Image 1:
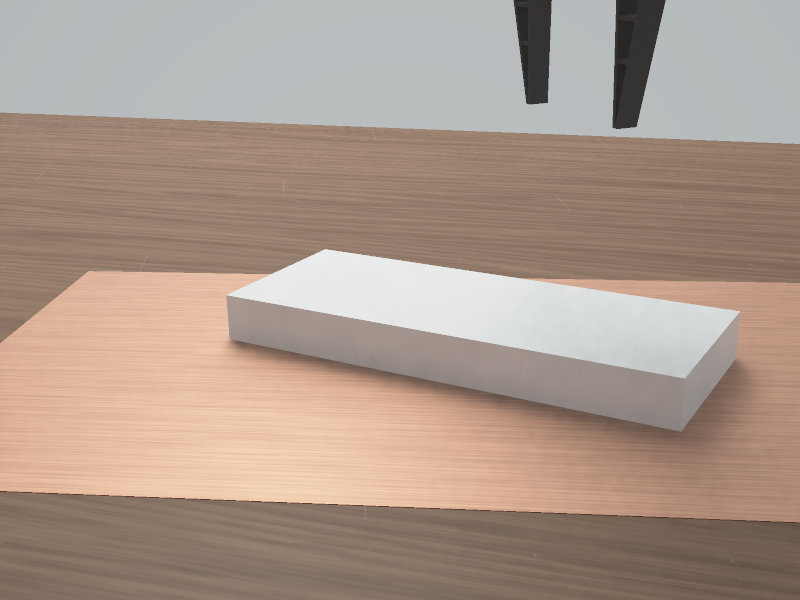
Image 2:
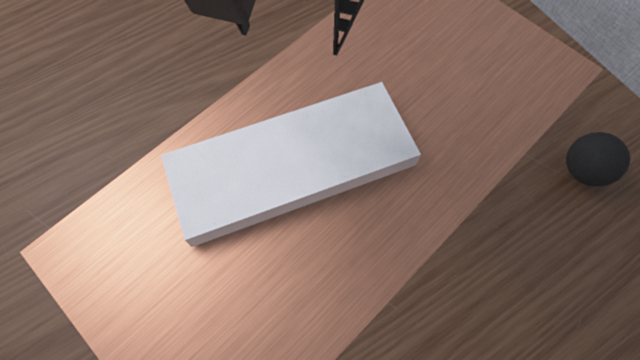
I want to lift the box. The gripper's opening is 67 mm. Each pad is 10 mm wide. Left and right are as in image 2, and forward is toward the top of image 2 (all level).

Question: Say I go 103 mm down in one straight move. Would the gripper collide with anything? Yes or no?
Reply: Yes
